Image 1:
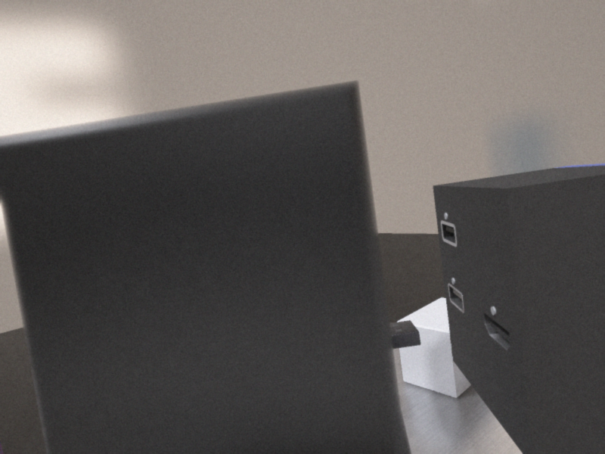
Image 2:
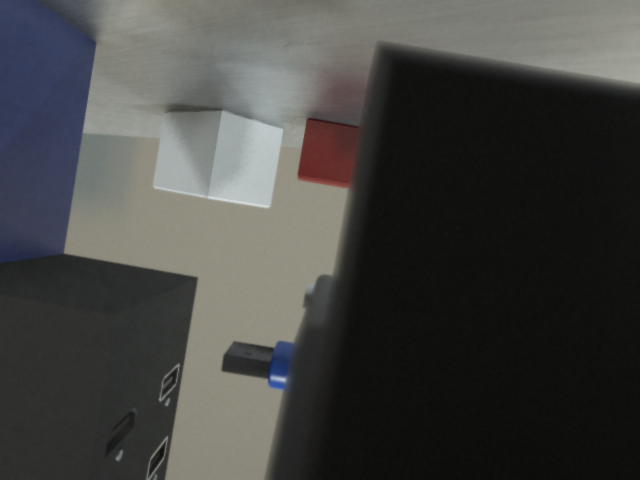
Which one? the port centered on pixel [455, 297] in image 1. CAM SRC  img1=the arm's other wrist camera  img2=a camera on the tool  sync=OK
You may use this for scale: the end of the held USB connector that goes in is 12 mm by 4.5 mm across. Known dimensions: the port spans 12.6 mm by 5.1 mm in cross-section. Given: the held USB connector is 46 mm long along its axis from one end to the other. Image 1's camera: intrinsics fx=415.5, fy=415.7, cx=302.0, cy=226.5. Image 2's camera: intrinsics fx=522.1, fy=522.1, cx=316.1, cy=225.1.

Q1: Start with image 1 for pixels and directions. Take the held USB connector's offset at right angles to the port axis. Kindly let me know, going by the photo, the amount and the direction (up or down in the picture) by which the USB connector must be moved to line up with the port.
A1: Up, 9 mm
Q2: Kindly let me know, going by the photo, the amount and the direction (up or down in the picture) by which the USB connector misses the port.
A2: Down, 9 mm
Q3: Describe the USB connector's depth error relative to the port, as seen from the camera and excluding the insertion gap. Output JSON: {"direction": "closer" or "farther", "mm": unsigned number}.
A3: {"direction": "farther", "mm": 3}
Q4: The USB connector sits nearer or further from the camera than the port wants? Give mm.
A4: Further, 3 mm.
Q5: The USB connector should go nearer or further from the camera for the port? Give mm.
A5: Nearer, 3 mm.
